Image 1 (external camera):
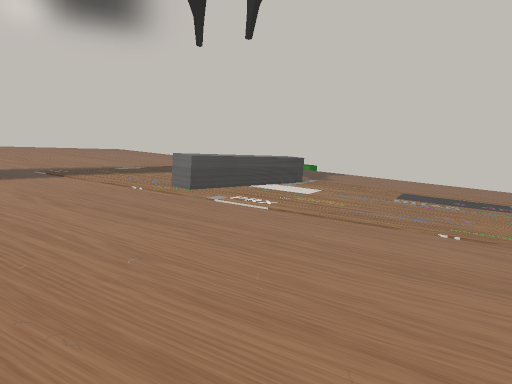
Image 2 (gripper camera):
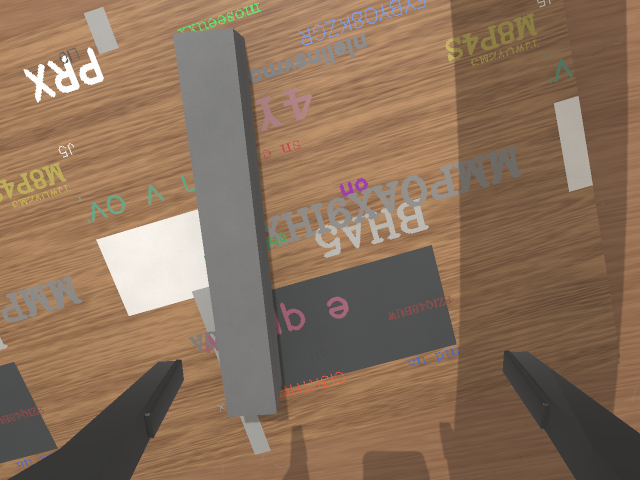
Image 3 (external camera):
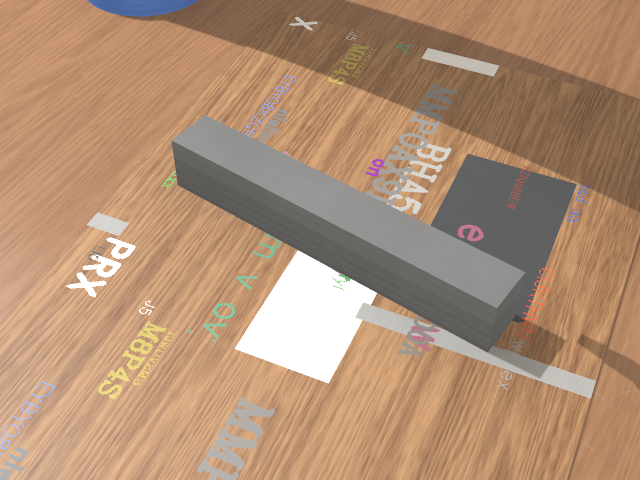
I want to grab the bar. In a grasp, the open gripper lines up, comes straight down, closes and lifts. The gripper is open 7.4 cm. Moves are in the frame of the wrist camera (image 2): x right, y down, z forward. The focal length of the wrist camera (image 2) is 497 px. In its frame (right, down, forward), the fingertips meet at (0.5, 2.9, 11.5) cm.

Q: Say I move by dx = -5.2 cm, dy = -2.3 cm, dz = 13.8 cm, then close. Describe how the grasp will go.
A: It's held firmly, and lifts cleanly.

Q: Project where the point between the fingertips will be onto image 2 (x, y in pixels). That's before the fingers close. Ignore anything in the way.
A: (227, 250)
